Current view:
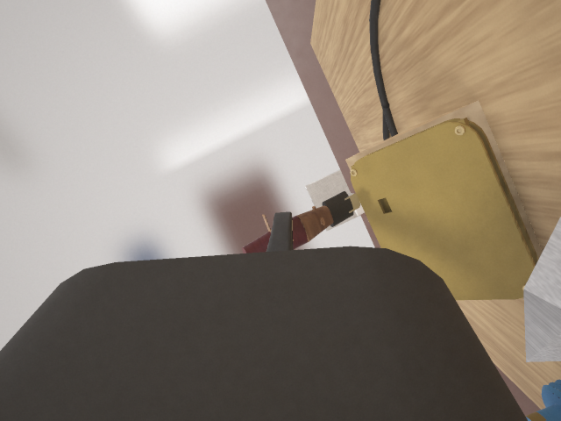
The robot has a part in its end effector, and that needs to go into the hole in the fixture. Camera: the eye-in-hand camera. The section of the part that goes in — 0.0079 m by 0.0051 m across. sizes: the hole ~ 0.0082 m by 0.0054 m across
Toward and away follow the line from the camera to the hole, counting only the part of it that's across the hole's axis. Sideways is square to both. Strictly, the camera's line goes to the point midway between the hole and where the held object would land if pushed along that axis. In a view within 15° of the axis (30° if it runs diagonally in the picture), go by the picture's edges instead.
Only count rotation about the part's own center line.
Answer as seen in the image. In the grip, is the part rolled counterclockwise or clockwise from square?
counterclockwise
